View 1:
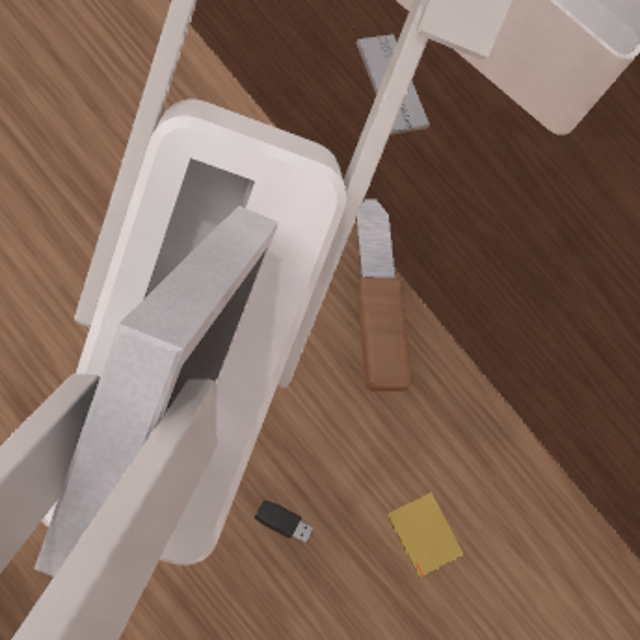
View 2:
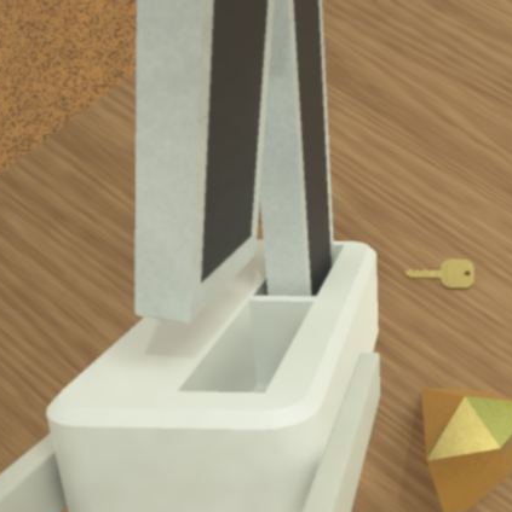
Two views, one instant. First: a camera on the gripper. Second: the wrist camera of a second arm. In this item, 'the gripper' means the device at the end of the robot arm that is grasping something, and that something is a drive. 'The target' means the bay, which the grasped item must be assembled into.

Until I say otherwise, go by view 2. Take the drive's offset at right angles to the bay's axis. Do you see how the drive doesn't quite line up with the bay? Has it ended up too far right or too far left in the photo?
It's ended up too far left.
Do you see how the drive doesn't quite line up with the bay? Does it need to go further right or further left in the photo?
It needs to go further right.
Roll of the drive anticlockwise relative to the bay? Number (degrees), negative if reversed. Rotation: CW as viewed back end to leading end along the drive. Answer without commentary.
-1
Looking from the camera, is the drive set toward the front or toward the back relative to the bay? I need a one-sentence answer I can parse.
It is set toward the back.
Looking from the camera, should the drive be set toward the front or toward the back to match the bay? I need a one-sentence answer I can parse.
It should be set toward the front.
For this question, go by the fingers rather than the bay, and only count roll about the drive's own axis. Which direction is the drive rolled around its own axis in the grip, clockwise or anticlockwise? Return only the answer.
Clockwise
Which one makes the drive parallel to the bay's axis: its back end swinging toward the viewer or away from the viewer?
Away
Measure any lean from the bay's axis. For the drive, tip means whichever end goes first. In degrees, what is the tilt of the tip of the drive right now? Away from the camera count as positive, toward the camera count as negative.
+4°
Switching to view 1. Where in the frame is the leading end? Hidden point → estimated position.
(227, 297)
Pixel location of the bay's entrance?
(190, 263)
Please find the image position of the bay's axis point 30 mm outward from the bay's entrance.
(178, 317)
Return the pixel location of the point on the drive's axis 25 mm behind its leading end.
(199, 336)
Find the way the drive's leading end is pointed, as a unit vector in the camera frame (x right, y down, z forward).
[0.02, -0.31, 0.95]
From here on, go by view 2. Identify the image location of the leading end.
(203, 283)
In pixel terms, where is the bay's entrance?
(255, 339)
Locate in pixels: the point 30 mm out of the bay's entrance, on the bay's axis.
(238, 152)
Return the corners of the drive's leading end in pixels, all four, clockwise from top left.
(140, 316), (215, 251), (251, 257), (187, 324)
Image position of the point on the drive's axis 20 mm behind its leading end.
(208, 157)
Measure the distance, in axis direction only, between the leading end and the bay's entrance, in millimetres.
9.2
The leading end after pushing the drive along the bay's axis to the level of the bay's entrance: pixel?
(209, 336)
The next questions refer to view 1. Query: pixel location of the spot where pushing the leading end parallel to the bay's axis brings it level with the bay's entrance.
(229, 281)
